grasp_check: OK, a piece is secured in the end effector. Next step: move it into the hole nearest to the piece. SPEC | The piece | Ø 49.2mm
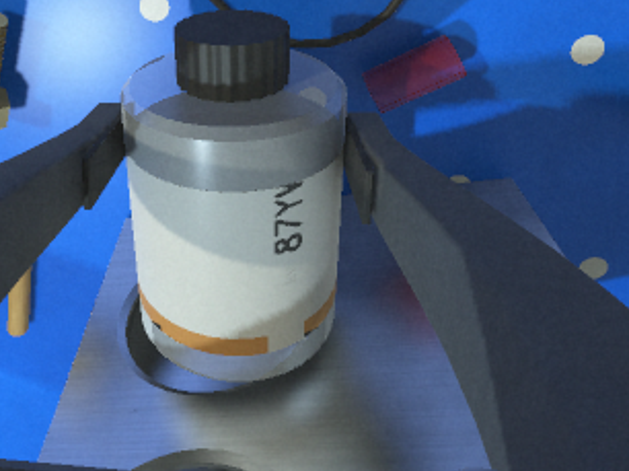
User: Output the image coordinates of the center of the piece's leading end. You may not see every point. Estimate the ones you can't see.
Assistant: (237,304)

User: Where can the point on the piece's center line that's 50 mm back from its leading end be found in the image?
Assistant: (233,133)

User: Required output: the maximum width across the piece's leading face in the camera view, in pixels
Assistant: 176 px

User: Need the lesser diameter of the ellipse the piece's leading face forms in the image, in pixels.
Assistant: 132 px

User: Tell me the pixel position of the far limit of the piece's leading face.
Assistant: (223,247)

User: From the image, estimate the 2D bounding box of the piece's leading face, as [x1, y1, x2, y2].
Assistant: [149, 247, 325, 380]

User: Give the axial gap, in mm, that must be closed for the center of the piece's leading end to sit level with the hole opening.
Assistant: 4 mm

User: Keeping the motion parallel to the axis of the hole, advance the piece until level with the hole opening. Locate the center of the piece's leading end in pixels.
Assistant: (239,317)

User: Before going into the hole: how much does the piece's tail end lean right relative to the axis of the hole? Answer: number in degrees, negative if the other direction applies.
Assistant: 8.8

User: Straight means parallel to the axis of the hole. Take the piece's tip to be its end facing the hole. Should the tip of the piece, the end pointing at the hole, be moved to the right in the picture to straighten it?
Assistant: Yes

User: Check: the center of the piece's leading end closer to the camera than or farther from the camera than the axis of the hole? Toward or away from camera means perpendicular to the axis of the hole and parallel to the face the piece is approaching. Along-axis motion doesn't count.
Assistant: Closer

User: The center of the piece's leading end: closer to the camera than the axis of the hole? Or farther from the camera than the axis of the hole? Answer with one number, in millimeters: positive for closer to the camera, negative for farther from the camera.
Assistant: 6

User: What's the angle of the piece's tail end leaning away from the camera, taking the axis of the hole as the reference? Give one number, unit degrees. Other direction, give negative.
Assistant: -1.9

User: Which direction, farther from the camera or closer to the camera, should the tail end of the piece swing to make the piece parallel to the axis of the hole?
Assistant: Farther
